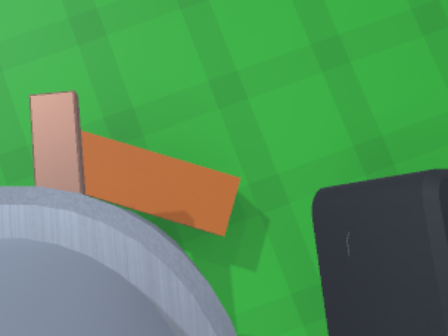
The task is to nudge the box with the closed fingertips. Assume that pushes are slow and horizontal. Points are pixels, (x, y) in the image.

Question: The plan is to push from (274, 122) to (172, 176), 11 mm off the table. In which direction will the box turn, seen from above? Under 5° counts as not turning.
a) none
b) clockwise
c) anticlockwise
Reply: b
